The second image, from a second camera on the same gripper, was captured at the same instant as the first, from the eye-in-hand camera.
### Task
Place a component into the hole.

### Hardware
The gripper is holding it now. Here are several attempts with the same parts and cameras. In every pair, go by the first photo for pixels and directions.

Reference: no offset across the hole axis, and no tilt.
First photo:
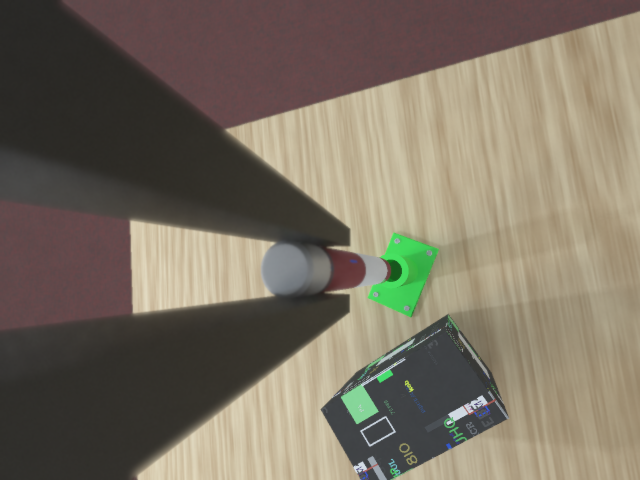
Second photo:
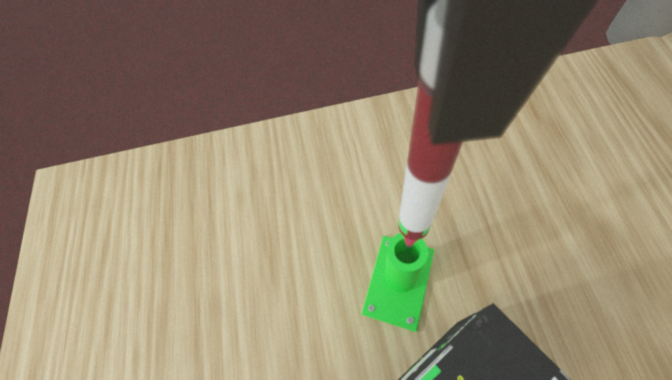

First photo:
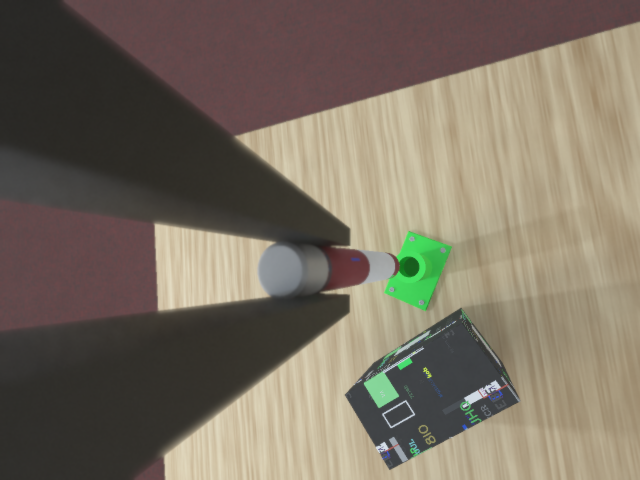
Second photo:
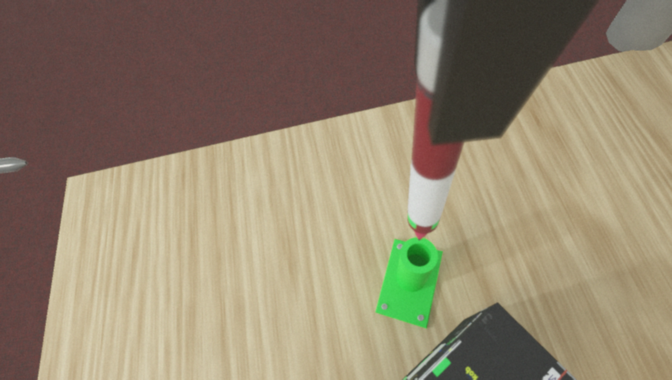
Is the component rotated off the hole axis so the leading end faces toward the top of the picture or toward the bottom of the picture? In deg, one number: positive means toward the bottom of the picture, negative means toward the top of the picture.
-1
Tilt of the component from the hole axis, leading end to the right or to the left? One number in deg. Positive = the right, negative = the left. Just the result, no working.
2
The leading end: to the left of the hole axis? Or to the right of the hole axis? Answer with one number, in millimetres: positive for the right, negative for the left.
-2.1
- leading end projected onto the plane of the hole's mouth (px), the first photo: (405, 265)

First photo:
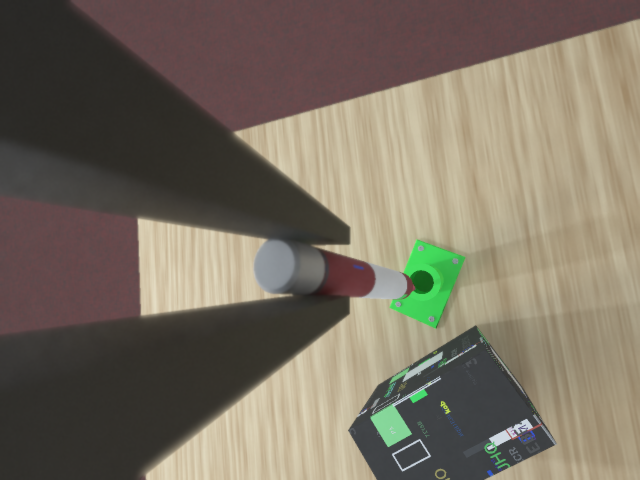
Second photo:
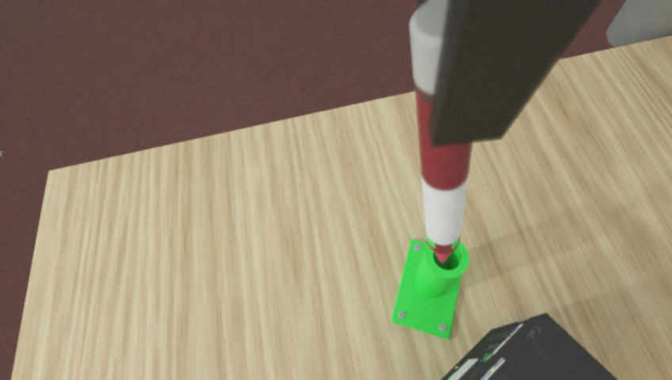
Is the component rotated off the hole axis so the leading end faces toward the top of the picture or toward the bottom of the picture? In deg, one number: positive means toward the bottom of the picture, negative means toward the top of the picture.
5
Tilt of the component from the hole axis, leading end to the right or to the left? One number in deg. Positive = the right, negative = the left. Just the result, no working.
7
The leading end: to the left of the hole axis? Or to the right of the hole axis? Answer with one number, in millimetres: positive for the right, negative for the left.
-3.5
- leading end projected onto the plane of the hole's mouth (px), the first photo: (415, 288)

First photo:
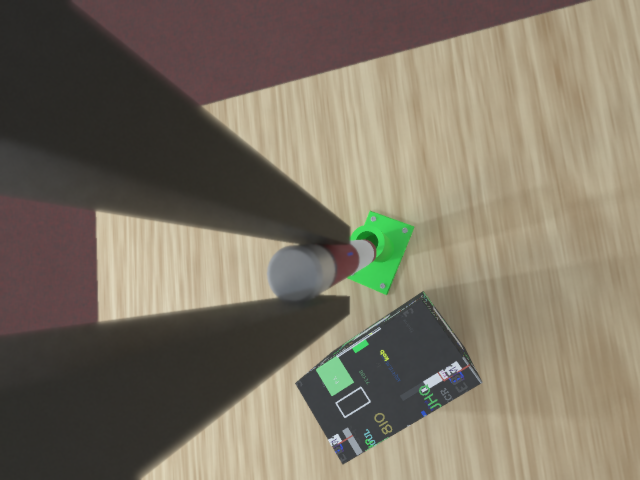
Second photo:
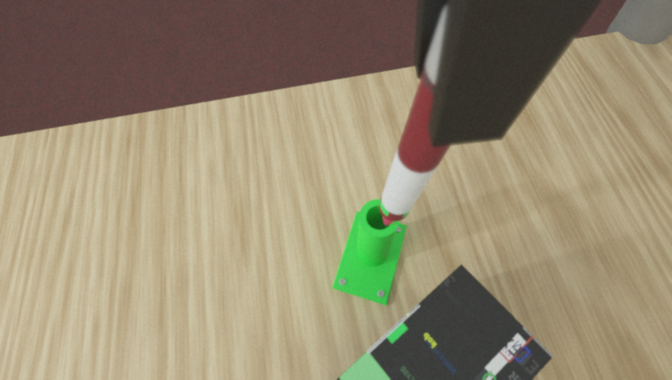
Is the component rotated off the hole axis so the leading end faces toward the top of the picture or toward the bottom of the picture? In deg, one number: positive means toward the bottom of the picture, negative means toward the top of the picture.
-6
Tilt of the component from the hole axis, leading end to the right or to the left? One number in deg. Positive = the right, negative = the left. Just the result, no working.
-1
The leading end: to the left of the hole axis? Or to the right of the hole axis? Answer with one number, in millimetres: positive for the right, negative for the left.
2.8
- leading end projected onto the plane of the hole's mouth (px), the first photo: (371, 249)

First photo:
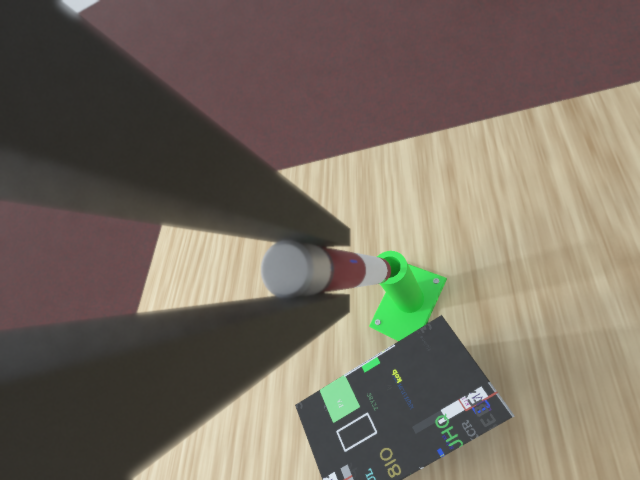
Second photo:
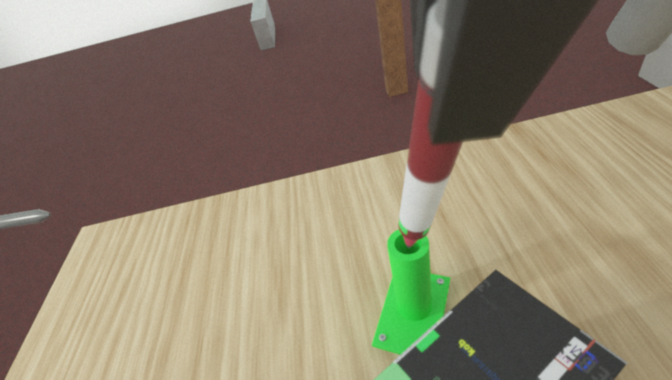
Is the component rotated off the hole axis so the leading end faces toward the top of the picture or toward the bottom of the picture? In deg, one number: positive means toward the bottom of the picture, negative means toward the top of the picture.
-21
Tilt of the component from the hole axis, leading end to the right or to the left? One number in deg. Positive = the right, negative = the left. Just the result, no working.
-1
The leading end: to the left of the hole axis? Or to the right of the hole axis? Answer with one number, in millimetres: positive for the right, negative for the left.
-0.5
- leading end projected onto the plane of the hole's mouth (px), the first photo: (388, 270)

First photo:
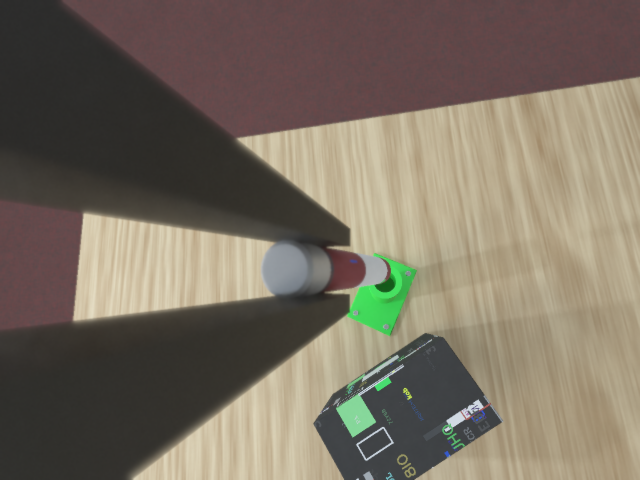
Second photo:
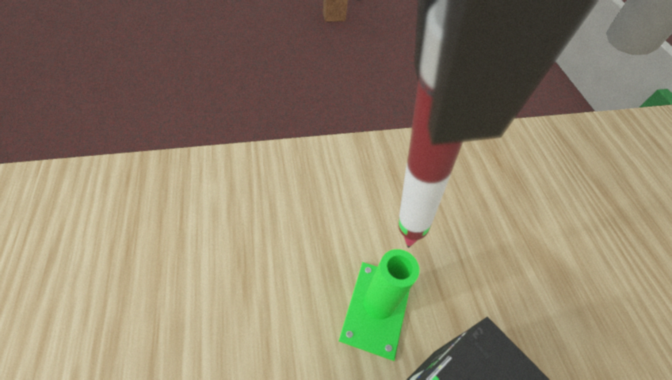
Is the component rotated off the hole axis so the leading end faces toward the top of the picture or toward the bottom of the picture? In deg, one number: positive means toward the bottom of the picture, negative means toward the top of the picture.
-7
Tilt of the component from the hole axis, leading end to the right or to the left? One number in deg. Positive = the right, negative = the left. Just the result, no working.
11
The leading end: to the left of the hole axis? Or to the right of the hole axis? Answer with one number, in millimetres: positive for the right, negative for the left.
2.2
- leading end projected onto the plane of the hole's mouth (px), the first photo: (388, 273)
